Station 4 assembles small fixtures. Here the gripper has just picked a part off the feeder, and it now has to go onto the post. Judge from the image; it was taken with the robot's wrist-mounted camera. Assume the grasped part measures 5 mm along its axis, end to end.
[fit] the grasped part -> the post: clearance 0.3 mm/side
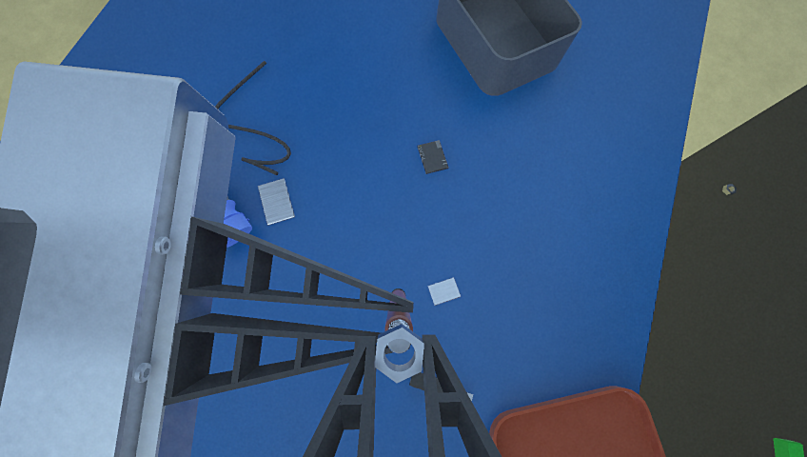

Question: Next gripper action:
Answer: It's lined up and straight, so guide it straight on.
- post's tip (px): (399, 341)
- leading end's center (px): (399, 349)
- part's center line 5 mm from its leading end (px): (399, 355)
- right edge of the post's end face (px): (411, 341)
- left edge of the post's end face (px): (387, 341)
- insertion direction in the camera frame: [-0.02, 0.09, 1.00]
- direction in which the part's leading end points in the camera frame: [-0.02, 0.09, 1.00]
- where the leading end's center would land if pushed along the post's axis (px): (399, 341)
